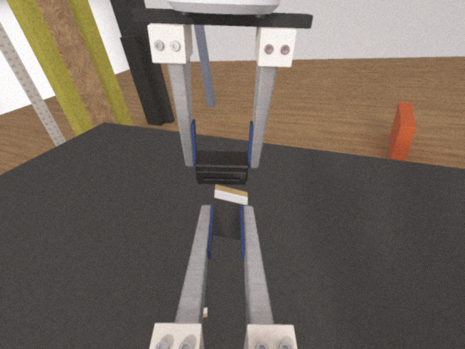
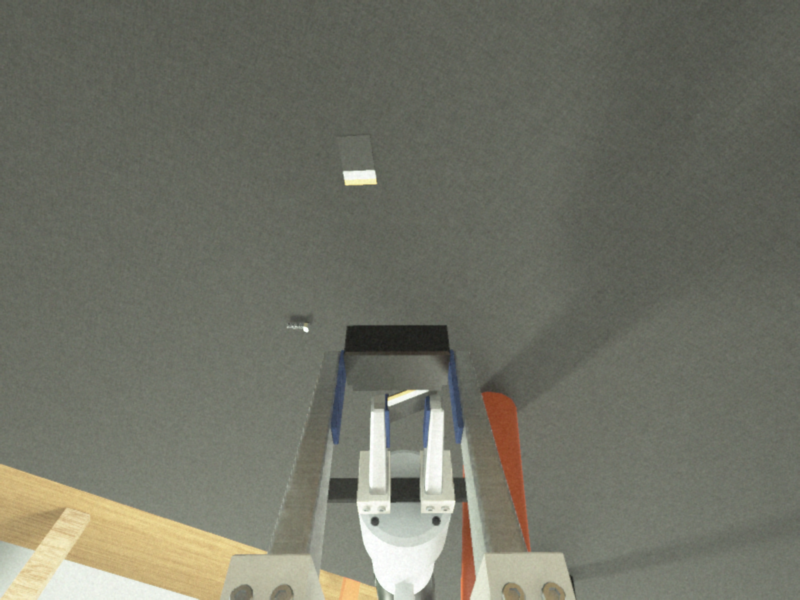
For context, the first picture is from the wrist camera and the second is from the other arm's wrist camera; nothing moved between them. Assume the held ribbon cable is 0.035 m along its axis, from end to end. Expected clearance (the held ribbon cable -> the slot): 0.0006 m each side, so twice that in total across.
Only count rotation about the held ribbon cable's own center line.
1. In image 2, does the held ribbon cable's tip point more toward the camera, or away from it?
toward
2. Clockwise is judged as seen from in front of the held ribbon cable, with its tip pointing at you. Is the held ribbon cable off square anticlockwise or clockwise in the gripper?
anticlockwise
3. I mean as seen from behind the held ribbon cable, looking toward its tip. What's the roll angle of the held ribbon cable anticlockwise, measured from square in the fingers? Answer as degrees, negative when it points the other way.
-22
